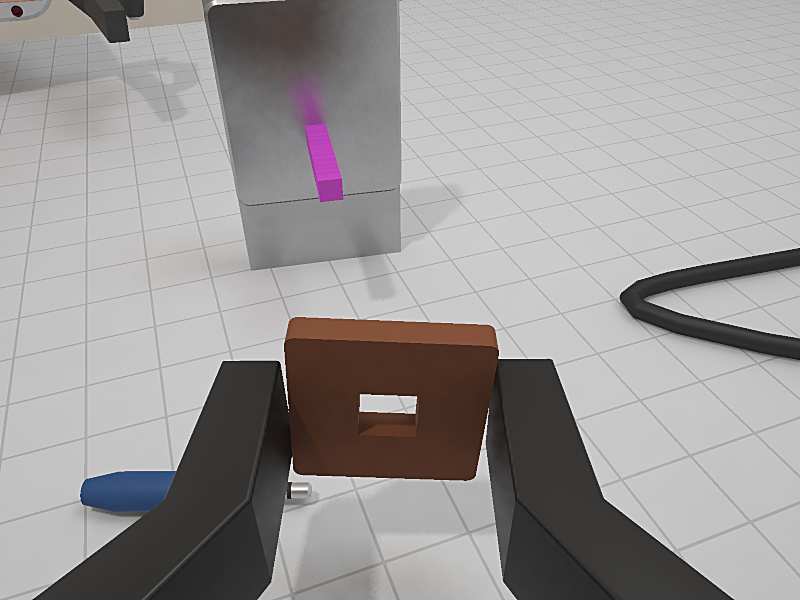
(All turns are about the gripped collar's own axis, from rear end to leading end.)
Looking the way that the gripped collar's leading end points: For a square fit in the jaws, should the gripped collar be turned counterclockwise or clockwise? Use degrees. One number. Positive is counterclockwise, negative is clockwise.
+4
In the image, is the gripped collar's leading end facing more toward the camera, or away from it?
away
